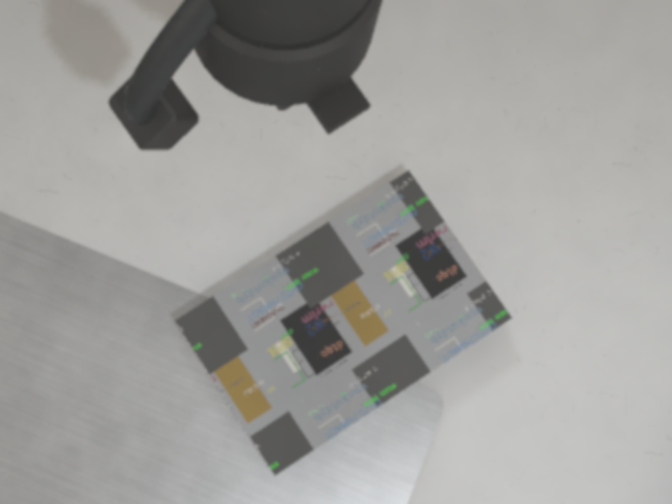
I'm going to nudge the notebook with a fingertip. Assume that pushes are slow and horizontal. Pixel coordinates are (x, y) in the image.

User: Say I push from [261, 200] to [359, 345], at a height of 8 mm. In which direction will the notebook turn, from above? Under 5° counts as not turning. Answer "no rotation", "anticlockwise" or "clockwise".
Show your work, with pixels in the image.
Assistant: In the image, it goes mostly down.
The center of mass is at [342, 320].
The push's line passes through the center of mass.
Pushing down, through the center of mass, slides it with almost no turn.
Answer: no rotation
